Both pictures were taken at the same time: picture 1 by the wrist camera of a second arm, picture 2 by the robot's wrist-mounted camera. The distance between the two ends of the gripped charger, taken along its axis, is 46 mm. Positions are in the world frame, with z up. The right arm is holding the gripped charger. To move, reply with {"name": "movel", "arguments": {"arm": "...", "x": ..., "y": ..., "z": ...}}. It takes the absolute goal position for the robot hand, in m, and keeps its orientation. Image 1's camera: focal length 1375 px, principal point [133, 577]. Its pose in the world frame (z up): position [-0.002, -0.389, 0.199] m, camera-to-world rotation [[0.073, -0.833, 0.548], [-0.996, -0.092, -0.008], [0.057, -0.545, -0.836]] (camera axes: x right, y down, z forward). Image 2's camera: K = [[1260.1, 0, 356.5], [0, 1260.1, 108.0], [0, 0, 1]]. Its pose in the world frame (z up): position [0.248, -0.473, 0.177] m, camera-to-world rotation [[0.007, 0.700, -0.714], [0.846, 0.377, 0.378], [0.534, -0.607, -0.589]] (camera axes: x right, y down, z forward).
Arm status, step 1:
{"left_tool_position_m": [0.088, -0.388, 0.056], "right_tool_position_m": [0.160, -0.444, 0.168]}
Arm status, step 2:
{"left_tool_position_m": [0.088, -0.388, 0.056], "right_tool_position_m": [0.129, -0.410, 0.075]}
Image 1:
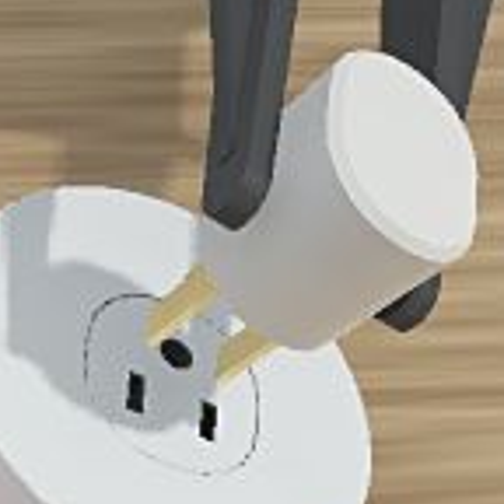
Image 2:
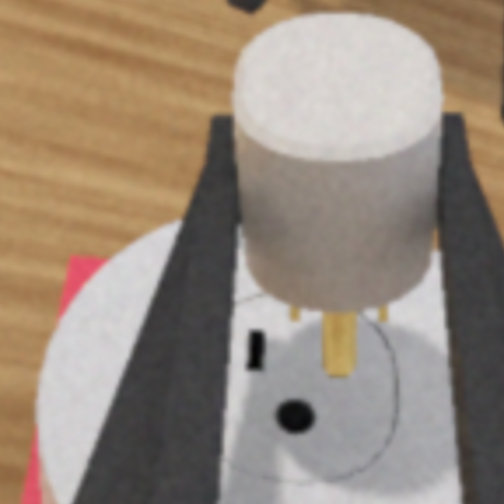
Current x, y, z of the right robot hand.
[0.129, -0.410, 0.075]
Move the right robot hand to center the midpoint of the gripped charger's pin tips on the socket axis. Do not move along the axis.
{"name": "movel", "arguments": {"arm": "right", "x": 0.129, "y": -0.414, "z": 0.073}}
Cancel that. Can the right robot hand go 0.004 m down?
{"name": "movel", "arguments": {"arm": "right", "x": 0.129, "y": -0.410, "z": 0.071}}
